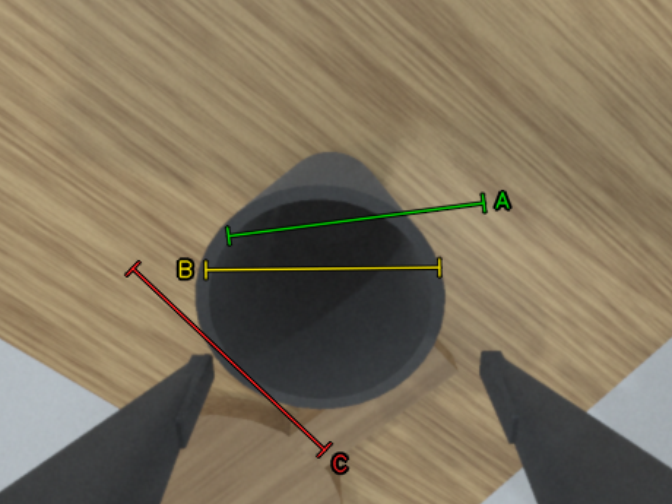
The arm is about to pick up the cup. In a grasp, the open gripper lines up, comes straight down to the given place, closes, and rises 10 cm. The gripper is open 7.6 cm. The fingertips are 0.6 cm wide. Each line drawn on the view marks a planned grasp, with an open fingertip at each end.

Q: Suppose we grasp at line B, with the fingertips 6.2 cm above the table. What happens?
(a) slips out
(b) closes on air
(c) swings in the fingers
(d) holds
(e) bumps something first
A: d
